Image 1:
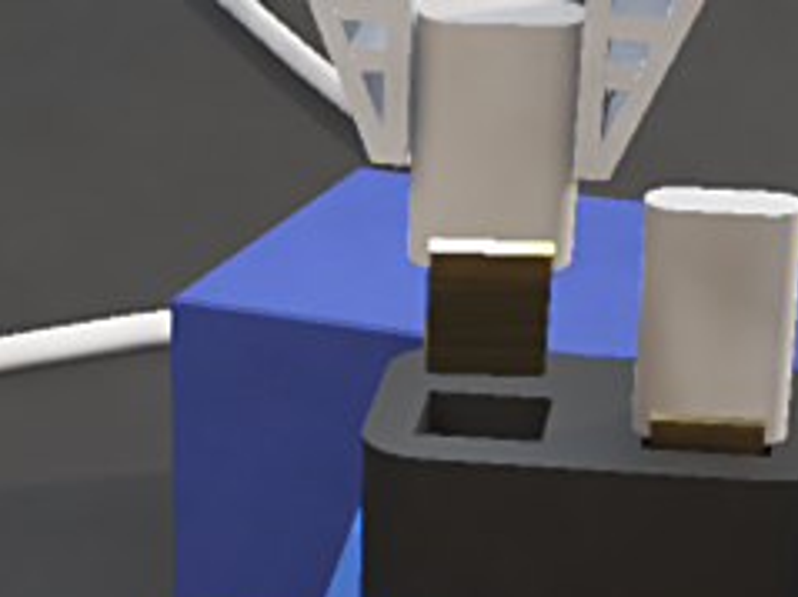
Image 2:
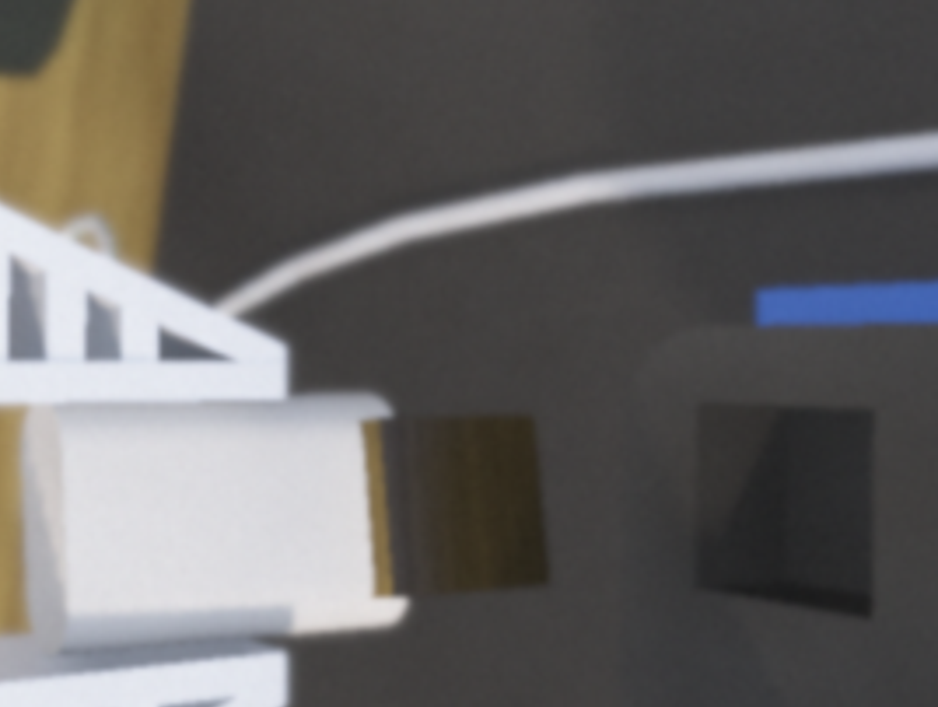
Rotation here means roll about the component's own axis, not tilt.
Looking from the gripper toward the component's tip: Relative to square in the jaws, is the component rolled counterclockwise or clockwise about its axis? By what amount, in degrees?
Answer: 8° counterclockwise
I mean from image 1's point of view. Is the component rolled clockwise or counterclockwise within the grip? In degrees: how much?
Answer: 8° counterclockwise
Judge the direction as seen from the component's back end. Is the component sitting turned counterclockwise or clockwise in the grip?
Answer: counterclockwise
